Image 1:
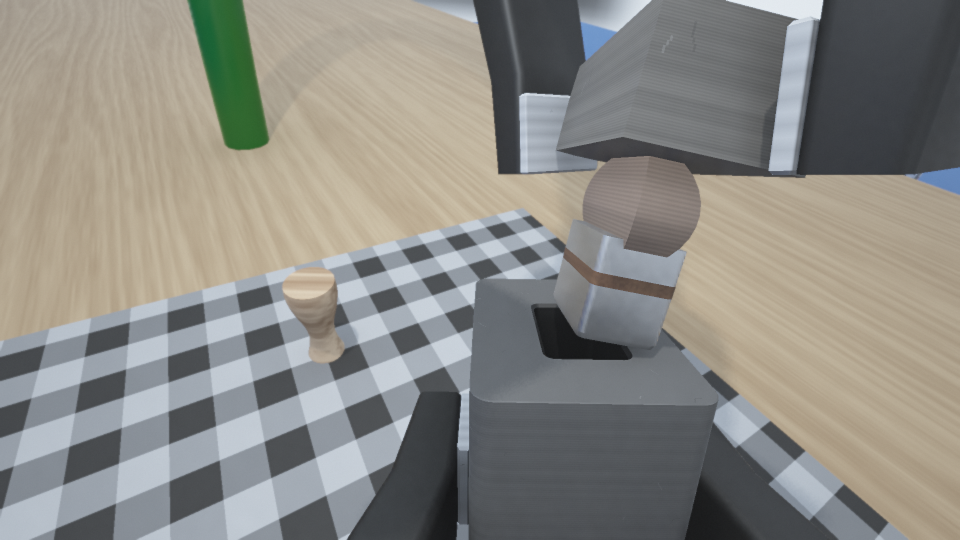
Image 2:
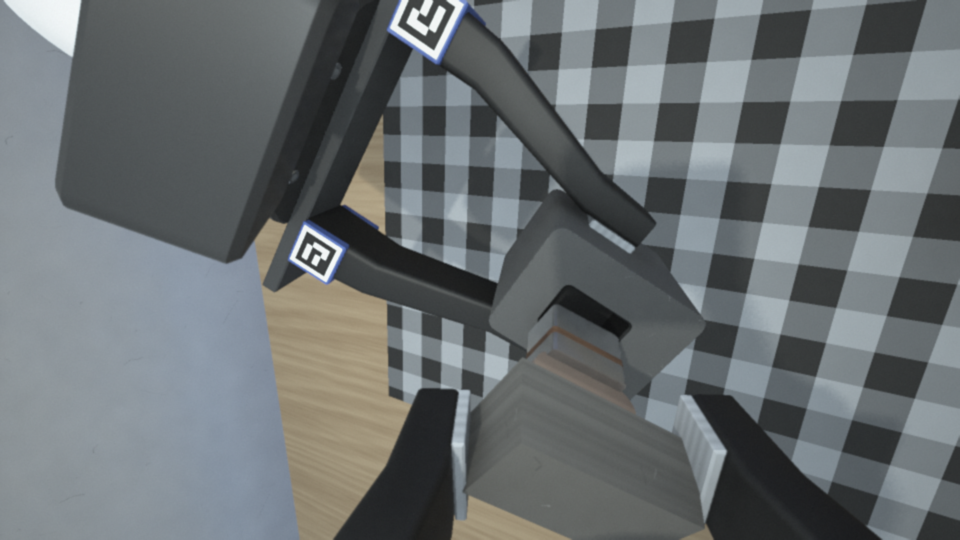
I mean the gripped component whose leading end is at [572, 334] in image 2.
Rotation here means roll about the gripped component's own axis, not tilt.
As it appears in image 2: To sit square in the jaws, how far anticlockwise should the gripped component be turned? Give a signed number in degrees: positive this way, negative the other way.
+29
